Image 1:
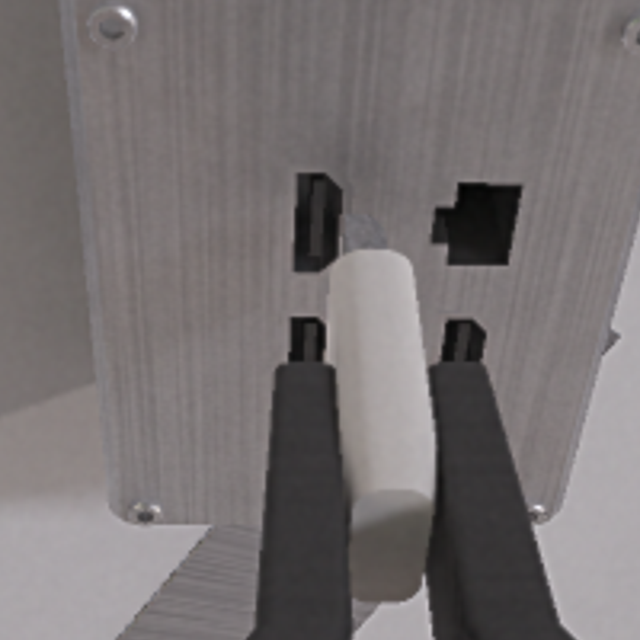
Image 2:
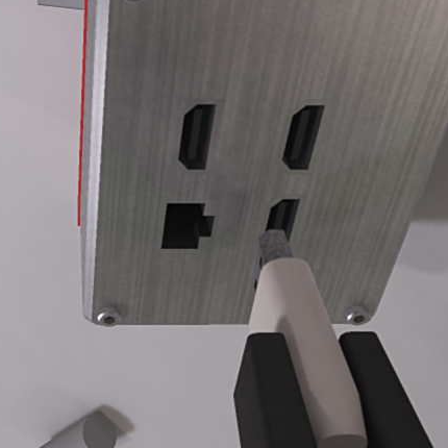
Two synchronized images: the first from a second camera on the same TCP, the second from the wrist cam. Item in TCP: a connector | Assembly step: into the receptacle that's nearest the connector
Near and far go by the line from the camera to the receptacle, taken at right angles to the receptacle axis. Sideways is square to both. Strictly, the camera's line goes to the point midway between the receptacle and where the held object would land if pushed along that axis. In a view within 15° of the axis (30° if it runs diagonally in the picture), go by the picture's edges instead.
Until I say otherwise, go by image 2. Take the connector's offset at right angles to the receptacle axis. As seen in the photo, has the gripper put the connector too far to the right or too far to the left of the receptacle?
It has put it too far to the left.

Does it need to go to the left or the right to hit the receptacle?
right
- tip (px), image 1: (361,261)
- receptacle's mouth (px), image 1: (317,224)
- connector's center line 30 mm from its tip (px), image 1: (381,477)
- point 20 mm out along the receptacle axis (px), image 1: (325,350)
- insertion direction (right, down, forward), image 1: [-0.02, -0.67, 0.75]
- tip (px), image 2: (264,255)
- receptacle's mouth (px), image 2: (279,226)
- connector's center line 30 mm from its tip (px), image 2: (315,411)
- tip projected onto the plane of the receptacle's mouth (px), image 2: (256,228)
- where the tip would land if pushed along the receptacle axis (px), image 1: (357,221)

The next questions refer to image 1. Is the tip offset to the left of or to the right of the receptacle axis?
right
